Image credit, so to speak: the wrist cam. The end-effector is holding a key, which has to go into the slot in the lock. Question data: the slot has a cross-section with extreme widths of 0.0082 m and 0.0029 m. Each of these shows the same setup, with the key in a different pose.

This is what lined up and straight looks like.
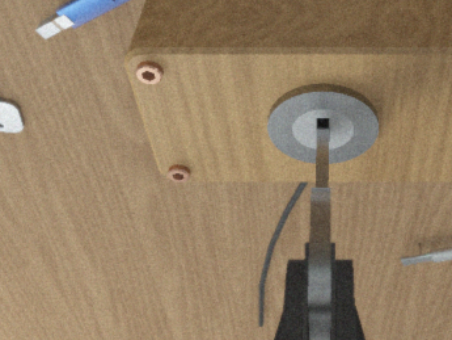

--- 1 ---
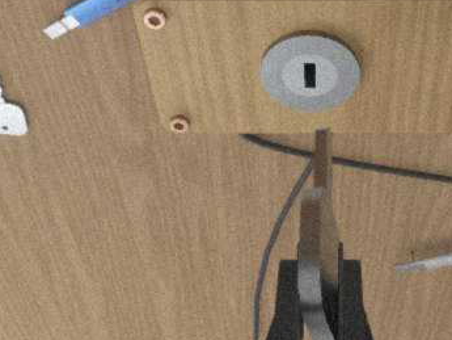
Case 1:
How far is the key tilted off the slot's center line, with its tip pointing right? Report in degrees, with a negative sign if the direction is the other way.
0
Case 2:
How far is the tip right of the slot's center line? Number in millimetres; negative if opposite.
3.7
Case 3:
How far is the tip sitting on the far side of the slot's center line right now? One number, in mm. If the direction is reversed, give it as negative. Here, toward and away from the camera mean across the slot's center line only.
-1.0
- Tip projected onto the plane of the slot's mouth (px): [324, 73]
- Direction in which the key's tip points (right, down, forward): [0.00, -0.70, 0.72]

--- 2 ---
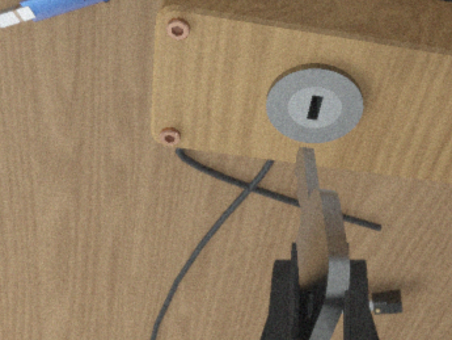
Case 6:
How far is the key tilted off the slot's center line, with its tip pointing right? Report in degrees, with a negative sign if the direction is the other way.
-5
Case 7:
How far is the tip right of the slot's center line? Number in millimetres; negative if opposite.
-2.8
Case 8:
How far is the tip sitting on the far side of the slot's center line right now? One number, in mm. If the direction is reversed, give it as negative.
-2.5
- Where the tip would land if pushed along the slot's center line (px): [303, 100]
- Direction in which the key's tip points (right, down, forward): [-0.11, -0.55, 0.83]

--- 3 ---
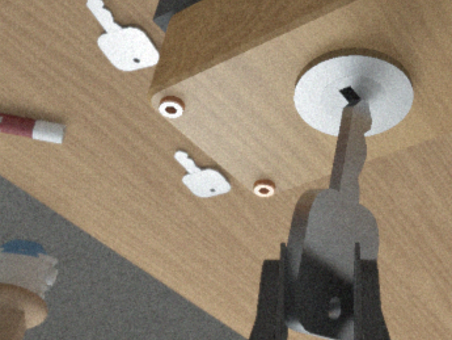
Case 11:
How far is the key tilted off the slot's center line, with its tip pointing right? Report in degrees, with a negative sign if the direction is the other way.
11
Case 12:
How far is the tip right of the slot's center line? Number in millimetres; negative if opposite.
1.4
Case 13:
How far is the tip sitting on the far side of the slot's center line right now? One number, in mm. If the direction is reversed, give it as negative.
0.0
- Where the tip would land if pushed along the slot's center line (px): [360, 99]
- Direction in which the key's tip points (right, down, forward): [0.17, -0.89, 0.43]

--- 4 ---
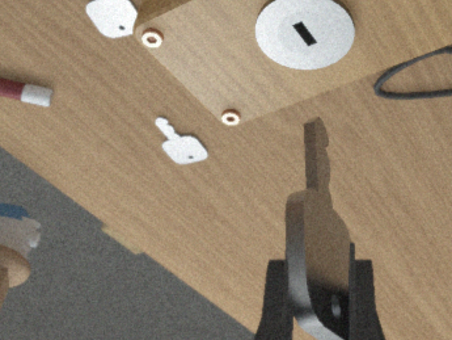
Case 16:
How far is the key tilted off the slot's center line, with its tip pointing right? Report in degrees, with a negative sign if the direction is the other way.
-4
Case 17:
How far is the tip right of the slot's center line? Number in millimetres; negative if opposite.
3.4
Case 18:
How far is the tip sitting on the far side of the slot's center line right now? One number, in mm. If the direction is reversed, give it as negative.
0.6
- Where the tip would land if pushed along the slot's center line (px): [318, 36]
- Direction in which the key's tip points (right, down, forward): [-0.06, -0.76, 0.64]
